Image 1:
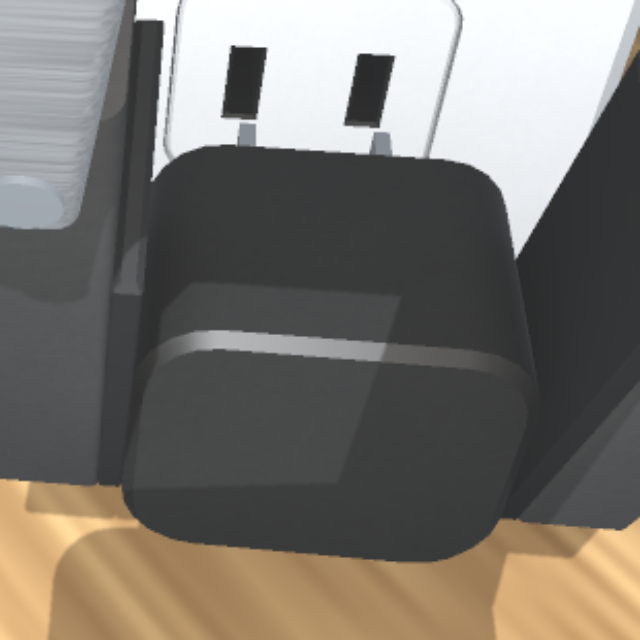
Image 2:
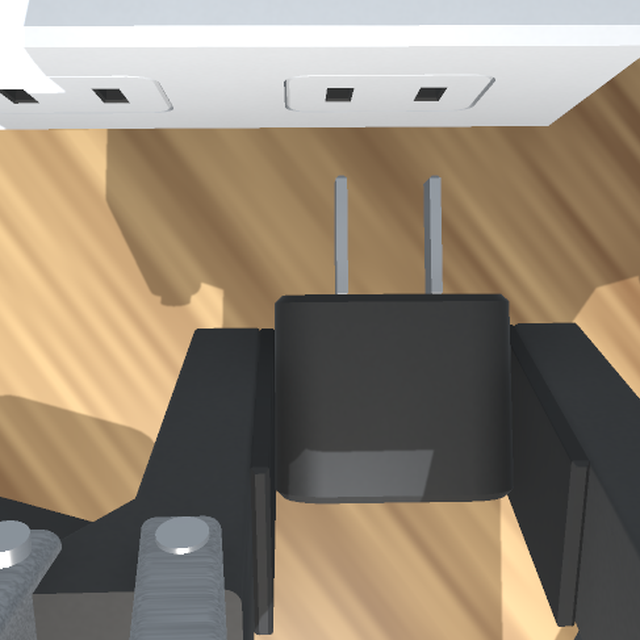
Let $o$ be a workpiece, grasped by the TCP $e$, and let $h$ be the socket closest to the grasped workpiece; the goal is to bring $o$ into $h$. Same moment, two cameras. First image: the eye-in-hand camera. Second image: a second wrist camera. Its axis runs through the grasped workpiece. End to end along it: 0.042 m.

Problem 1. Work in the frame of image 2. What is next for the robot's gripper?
It's lined up and straight, so slide it straight in.
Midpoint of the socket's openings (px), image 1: (306, 87)
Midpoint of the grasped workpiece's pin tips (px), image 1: (309, 153)
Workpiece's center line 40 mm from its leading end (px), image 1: (319, 444)
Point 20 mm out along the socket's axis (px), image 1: (311, 205)
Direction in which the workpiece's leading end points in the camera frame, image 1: [0.12, -0.74, 0.66]
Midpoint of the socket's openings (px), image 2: (384, 94)
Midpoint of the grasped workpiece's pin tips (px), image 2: (386, 178)
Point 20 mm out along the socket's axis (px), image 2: (387, 237)
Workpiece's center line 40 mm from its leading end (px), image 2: (389, 471)
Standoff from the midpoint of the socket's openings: 11.8 mm
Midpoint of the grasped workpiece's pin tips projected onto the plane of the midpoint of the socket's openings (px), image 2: (384, 94)
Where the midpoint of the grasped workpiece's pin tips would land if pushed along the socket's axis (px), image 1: (306, 86)
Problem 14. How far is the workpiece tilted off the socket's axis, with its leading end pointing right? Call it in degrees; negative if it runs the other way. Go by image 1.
0
